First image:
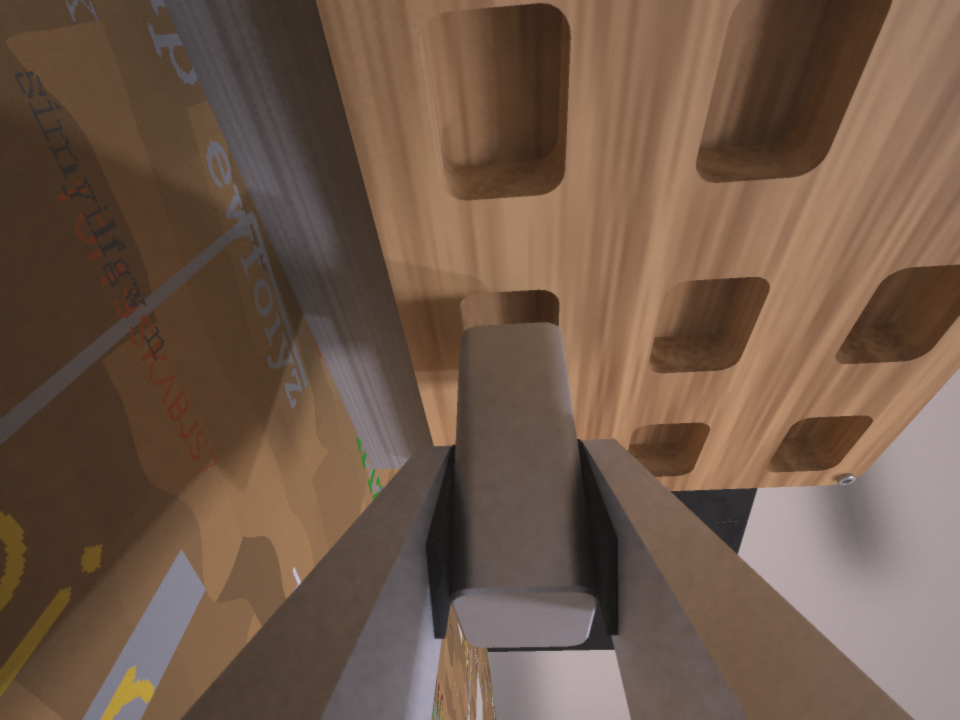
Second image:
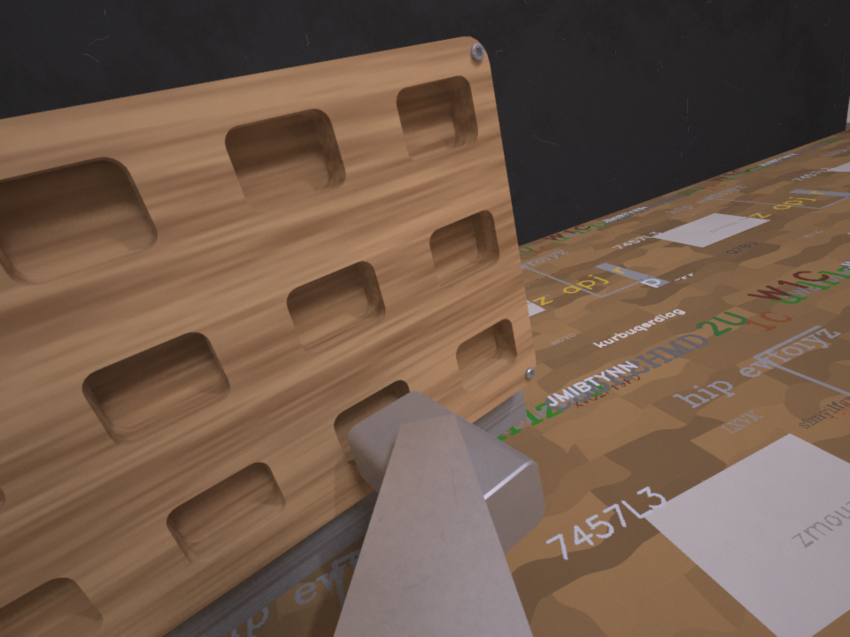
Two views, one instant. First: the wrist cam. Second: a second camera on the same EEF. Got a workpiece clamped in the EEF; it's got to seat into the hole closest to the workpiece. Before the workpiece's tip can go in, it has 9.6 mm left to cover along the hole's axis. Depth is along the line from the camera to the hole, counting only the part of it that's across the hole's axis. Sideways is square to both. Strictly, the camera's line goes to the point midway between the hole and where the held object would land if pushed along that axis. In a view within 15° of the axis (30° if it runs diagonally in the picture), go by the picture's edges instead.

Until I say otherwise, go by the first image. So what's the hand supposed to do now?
It's lined up and straight, so push it straight in.
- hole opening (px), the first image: (510, 340)
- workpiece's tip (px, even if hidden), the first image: (512, 369)
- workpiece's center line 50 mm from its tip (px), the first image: (523, 591)
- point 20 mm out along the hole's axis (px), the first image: (514, 405)
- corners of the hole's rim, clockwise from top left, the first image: (456, 294), (560, 288), (556, 378), (469, 382)
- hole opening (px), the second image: (378, 422)
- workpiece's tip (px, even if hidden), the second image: (391, 433)
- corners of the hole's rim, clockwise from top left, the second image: (330, 418), (405, 375), (419, 425), (350, 470)
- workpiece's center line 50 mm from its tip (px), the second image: (489, 511)
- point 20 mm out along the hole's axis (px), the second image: (408, 445)
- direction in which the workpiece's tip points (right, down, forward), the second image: [-0.57, -0.21, 0.79]
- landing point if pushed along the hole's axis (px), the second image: (377, 422)
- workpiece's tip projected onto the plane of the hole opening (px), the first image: (510, 339)
